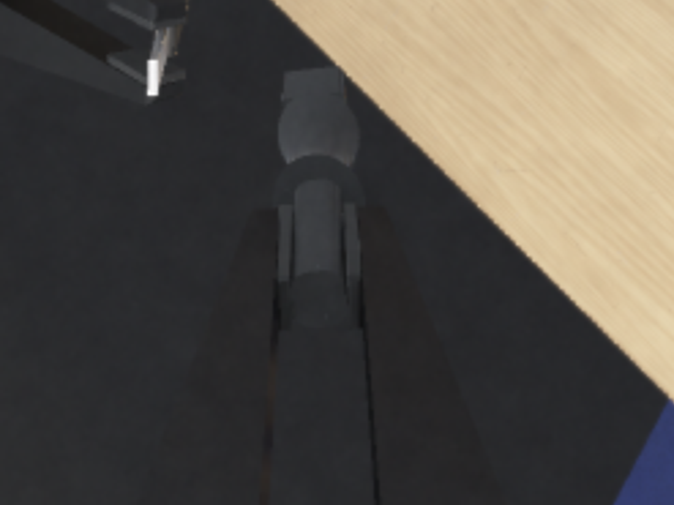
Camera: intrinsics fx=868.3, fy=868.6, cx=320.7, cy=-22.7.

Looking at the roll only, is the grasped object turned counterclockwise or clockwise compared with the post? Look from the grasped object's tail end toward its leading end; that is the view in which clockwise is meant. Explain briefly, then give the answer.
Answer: Across its leading end, its midline runs from [290, 110] to [346, 103]
Matched to the post, that would run from [289, 104] to [347, 109]
So it's rolled about 12° counterclockwise
=> Counterclockwise
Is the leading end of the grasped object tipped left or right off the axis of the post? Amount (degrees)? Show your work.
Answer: Leading end at [318, 107]
50 mm back along its center line: [319, 273]
If it were straight, that would be at [342, 252]
The difference has a component of 20.8 px left
At about 6.9 px/mm, that's 20.8 / 6.9 = 3.0 mm
Its tail end leans asin(3.0 / 50) = 3° that way, so its leading end points right
=> Right, 3 degrees
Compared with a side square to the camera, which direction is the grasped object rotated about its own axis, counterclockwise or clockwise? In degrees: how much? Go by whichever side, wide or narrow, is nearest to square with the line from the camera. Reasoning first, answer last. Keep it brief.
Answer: Across its leading end, its midline runs from [290, 110] to [346, 103]
Square to the camera, that would run from [289, 107] to [347, 106]
So it's rolled about 7° counterclockwise
=> Counterclockwise, 7 degrees
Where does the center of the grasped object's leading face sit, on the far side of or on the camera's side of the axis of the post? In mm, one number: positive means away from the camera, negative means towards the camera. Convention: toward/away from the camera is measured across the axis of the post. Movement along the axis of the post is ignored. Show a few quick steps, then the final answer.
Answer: Leading end at [318, 107], post at [152, 78]
Gap along the axis ≈ 1.0 mm
Pushed straight on, it lands at [318, 105]
Its miss has a component of 19.6 px away from the camera
Scale that way ≈ 4.69 px/mm
Offset = 19.6 / 4.69 = 4.2 mm
=> +4.2
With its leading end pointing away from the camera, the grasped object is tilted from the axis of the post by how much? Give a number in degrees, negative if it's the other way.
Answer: -4
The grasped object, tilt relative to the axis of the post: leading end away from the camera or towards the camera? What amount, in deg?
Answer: Towards, 4 degrees
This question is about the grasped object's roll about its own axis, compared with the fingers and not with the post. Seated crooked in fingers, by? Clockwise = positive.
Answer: -6°
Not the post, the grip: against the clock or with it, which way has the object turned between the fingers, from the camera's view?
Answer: against
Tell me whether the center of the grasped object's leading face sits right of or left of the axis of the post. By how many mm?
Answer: Right, 32.8 mm
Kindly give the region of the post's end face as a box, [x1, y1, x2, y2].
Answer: [147, 60, 157, 96]
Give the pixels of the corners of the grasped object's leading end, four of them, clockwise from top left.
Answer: [284, 71], [341, 64], [352, 141], [296, 147]
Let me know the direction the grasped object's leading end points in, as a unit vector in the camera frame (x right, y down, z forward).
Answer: [-0.01, -0.34, 0.94]
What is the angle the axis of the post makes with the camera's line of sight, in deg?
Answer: 23 degrees
